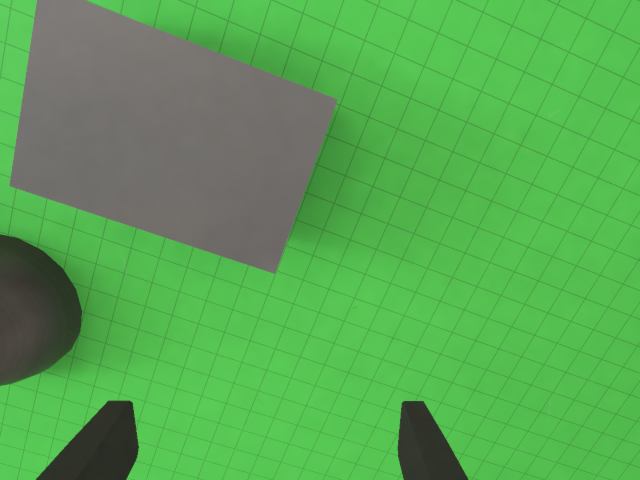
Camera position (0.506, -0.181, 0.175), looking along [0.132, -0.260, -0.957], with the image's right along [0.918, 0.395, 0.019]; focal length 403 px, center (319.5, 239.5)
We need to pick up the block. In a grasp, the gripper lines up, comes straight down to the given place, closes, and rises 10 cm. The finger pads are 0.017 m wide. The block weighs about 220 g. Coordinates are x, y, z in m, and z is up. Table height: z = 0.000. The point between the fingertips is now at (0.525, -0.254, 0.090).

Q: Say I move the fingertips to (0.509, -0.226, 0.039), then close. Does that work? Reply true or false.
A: false

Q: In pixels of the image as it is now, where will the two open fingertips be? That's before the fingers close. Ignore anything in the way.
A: (172, 242) and (363, 244)

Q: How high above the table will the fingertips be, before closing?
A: 0.039 m

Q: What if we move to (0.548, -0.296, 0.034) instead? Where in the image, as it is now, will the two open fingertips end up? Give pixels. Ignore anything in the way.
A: (216, 420) and (374, 421)

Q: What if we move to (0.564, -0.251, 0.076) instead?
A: (285, 423) and (508, 423)
